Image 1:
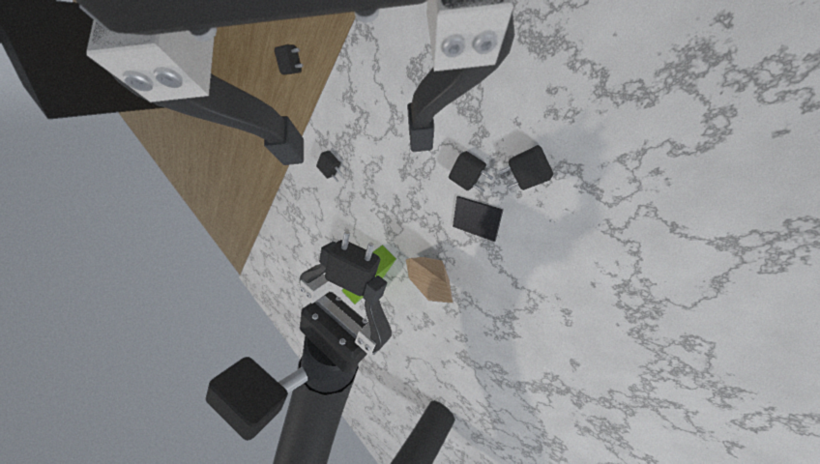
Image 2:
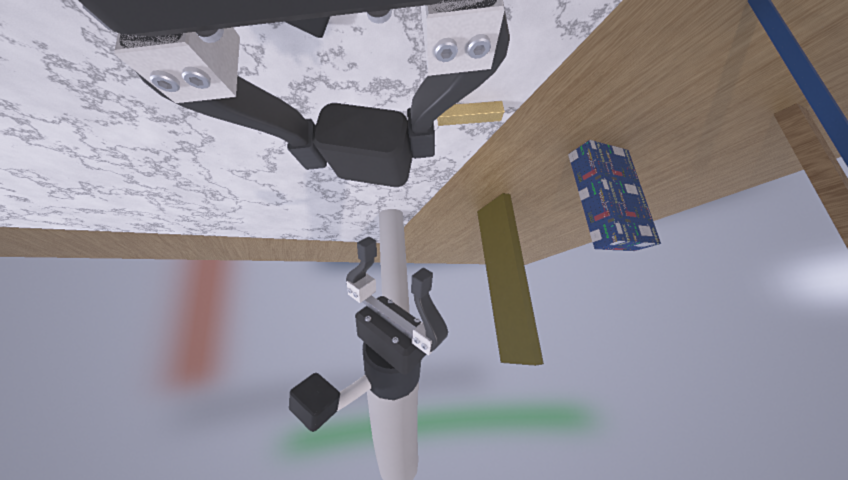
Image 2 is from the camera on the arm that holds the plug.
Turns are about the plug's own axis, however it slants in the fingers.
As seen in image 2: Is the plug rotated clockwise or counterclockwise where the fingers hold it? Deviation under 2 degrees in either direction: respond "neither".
clockwise
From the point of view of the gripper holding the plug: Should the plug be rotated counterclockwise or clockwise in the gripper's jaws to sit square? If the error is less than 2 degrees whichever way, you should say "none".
counterclockwise
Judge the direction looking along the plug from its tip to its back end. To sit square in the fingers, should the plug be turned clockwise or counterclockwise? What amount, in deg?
clockwise, 15 degrees
